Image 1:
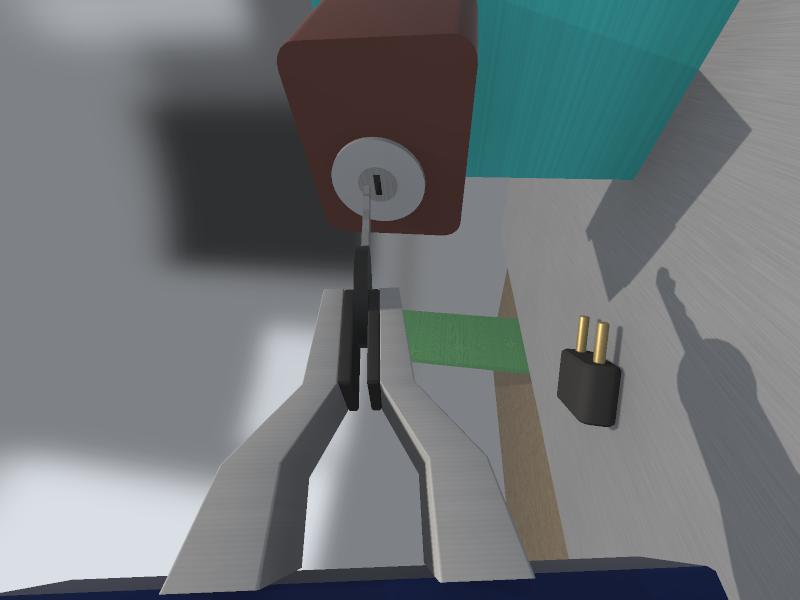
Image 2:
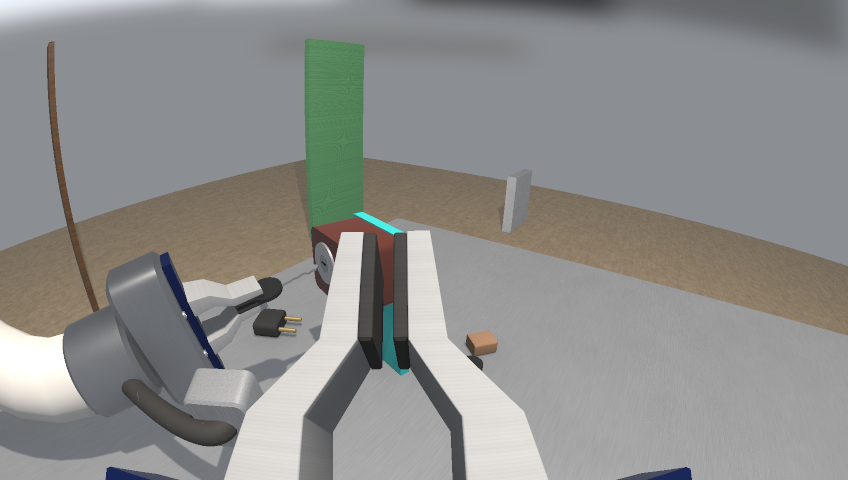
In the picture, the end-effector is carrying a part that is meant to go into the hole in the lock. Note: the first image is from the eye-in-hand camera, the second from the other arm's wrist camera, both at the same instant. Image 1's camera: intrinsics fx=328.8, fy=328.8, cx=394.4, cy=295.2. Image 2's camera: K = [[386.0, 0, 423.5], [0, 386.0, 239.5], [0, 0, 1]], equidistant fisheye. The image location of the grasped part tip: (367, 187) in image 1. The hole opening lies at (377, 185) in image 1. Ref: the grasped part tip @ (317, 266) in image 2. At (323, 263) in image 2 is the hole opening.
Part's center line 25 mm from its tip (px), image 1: (365, 247)
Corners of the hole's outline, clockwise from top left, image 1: (373, 174), (379, 174), (382, 194), (376, 194)
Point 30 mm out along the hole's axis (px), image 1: (359, 252)
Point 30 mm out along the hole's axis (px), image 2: (285, 274)
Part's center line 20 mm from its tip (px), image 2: (292, 277)
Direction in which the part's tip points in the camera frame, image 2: [0.78, -0.37, 0.51]
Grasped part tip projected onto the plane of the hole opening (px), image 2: (326, 263)
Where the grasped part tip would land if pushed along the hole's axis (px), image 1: (371, 173)

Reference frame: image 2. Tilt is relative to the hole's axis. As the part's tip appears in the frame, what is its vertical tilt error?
Tip tilted up

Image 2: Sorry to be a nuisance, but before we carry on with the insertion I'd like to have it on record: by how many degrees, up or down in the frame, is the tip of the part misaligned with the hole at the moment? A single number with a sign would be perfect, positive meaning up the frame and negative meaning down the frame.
+8°

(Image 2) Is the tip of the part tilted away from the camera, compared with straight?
No

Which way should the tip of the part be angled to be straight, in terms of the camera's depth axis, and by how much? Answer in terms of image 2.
Away from the camera, 6°

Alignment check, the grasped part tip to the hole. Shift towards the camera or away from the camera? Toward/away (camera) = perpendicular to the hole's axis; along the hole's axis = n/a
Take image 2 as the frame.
Away

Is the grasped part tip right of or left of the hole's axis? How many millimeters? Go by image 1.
3.0 mm left
